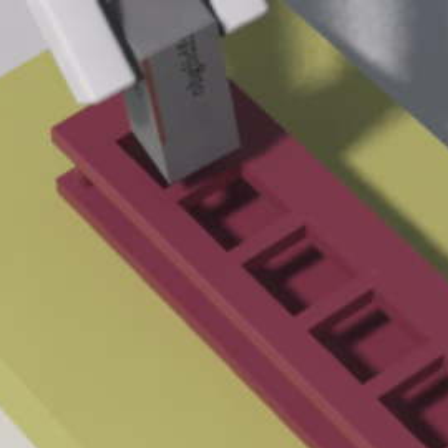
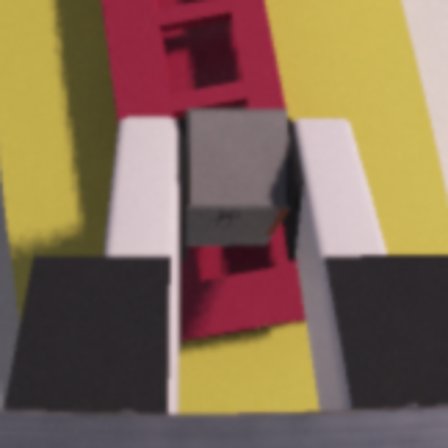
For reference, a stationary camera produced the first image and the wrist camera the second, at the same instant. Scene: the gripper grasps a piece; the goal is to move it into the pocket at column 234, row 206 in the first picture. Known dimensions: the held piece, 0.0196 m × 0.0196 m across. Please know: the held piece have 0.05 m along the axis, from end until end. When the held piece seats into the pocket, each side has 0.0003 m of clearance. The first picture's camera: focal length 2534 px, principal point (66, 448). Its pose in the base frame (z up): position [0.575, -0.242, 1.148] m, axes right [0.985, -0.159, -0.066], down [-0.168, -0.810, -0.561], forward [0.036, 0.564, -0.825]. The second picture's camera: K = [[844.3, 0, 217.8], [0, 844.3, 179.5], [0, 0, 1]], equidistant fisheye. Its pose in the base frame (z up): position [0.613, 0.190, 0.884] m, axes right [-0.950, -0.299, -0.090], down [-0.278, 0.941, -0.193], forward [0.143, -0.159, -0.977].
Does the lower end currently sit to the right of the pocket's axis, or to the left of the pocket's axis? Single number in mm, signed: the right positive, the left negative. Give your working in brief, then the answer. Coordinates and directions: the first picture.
Lower end at (186, 139), pocket at (234, 206)
Gap along the axis ≈ 7.6 mm
Pushed straight in, it lands at (186, 160)
Its miss has a component of 46.2 px to the left
Scale that way ≈ 4.1 px/mm
Offset = 46.2 / 4.1 = 11.3 mm
Final answer: -11.3
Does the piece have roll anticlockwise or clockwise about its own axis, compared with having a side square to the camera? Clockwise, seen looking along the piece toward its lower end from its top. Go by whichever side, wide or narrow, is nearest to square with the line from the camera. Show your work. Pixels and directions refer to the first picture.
Across its lower end, its midline runs from (153, 157) to (218, 122)
Square to the camera, that would run from (149, 148) to (222, 131)
So it's rolled about 19° anticlockwise
Final answer: anticlockwise
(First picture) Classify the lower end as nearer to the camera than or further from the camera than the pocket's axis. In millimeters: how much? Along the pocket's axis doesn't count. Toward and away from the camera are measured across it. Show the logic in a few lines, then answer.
The first picture: lower end at (186, 139), pocket at (234, 206)
The second picture: lower end at (225, 206), pocket at (216, 141)
Let g be the gap along the axis, d the offset away from the first picture's camera, and s the offset to the right in the first picture
s ≈ -11.3 mm
In the first picture it looks 16.4 mm out along the axis: 0.64 g + 0.77 d + 0.01 s = 16.4
In the second picture it looks -15.9 mm out along the axis: 0.26 g - 0.65 d + 0.72 s = -15.9
Solving: g = 7.7 mm, d = 15.0 mm
Final answer: further, 15.0 mm
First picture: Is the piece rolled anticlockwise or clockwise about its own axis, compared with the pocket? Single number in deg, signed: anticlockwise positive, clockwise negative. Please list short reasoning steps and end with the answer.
Across its lower end, its midline runs from (153, 157) to (218, 122)
Matched to the pocket, that would run from (156, 161) to (215, 118)
So it's rolled about 9° clockwise
Final answer: -9
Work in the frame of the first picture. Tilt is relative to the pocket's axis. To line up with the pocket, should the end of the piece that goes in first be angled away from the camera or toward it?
toward
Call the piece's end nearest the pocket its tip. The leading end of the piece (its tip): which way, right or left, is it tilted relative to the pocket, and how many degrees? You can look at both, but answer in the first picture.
Right, 6°
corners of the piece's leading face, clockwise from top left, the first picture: (136, 132), (200, 98), (236, 147), (171, 182)
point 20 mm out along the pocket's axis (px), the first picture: (233, 152)
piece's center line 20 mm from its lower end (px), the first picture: (175, 90)
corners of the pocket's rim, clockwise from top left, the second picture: (172, 111), (247, 97), (260, 171), (184, 185)
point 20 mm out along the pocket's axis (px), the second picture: (208, 121)
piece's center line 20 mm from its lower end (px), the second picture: (230, 189)
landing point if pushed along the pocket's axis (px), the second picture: (228, 211)
